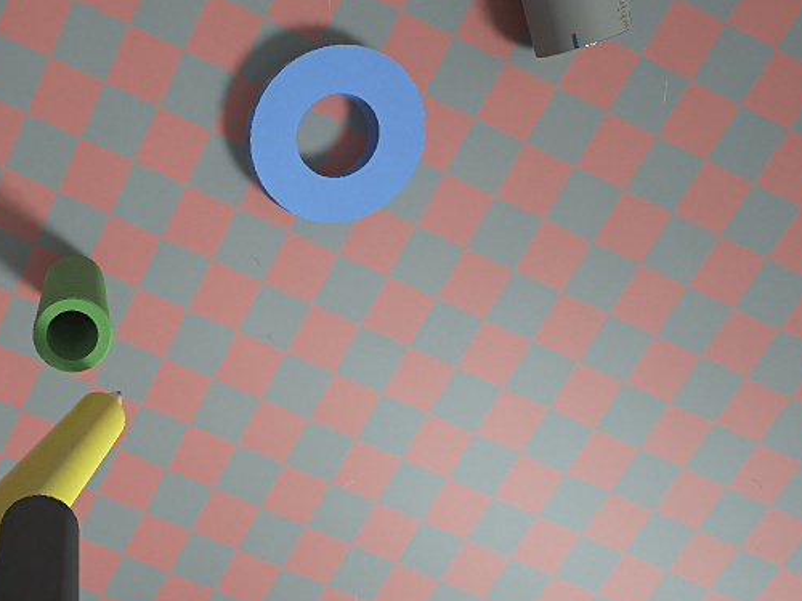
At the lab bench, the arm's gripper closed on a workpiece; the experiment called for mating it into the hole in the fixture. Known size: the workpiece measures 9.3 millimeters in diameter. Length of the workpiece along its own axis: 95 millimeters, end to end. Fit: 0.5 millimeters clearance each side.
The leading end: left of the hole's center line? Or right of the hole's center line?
Right
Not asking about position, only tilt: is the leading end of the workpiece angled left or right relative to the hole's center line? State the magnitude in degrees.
16° right
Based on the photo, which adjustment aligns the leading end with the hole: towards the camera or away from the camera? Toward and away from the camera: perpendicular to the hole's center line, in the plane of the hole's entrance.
Towards
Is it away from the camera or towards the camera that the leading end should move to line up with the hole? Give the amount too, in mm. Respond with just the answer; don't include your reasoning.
12.5 mm towards
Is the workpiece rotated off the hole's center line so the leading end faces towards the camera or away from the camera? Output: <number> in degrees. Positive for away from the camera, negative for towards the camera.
6
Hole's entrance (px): (72, 335)
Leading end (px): (118, 393)
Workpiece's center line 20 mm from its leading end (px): (92, 425)
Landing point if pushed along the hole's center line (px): (118, 392)
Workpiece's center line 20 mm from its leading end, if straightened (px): (125, 437)
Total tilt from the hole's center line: 17°
